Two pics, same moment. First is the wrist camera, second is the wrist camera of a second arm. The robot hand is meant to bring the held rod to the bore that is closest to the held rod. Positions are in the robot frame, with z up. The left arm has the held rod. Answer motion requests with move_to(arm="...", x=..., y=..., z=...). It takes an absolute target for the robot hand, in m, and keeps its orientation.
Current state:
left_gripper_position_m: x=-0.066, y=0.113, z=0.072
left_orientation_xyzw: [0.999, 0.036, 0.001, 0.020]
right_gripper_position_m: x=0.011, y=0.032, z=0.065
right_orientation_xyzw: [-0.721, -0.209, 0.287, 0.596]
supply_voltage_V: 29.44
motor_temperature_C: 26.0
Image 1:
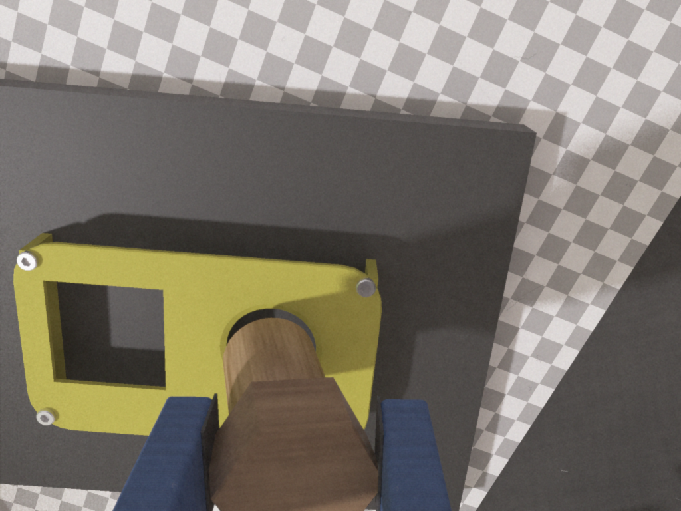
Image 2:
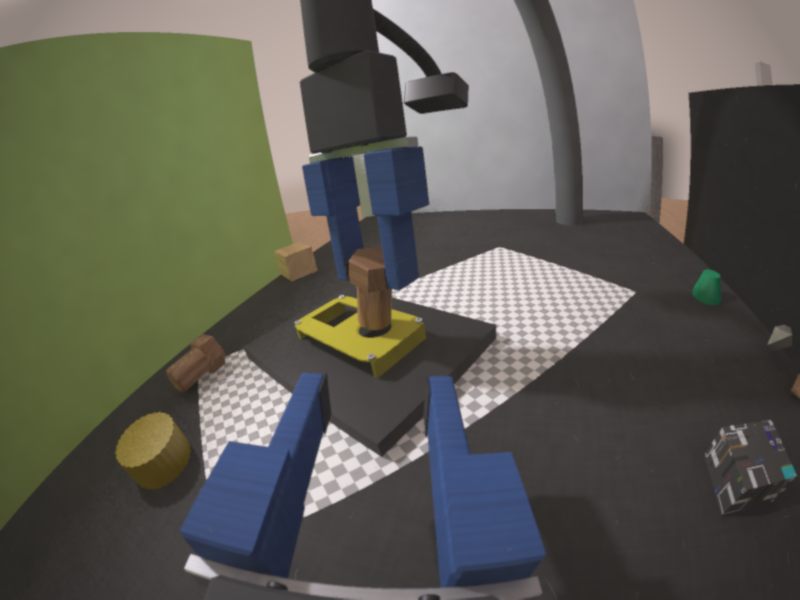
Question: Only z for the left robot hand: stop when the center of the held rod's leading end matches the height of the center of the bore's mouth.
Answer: move_to(arm="left", x=-0.066, y=0.113, z=0.067)
